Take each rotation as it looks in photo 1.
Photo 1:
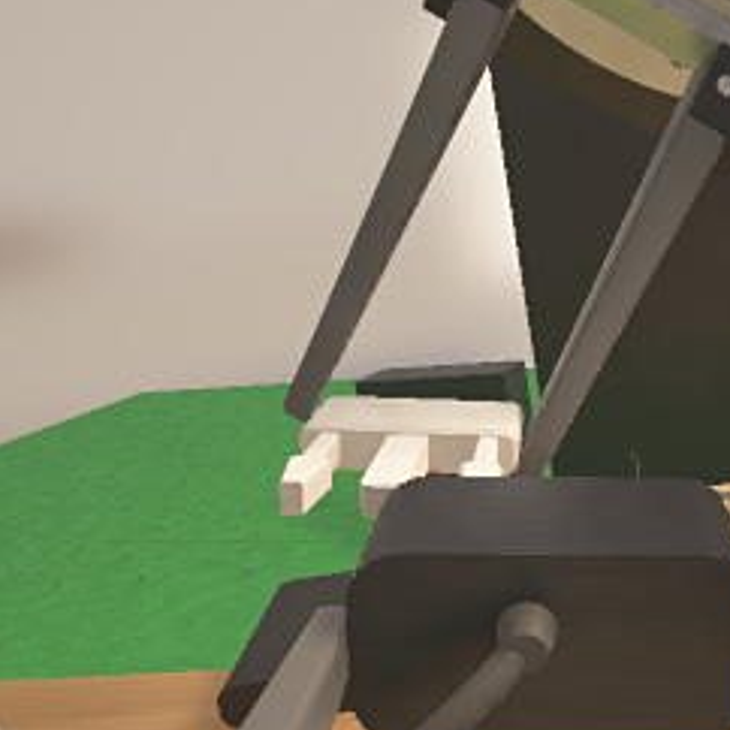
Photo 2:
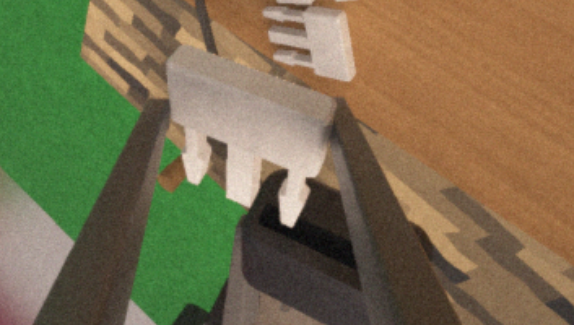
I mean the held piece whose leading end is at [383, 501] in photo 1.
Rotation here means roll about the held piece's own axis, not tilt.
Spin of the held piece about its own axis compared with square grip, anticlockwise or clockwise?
anticlockwise

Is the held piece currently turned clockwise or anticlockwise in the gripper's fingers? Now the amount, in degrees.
anticlockwise, 25.3°

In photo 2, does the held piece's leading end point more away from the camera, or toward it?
away
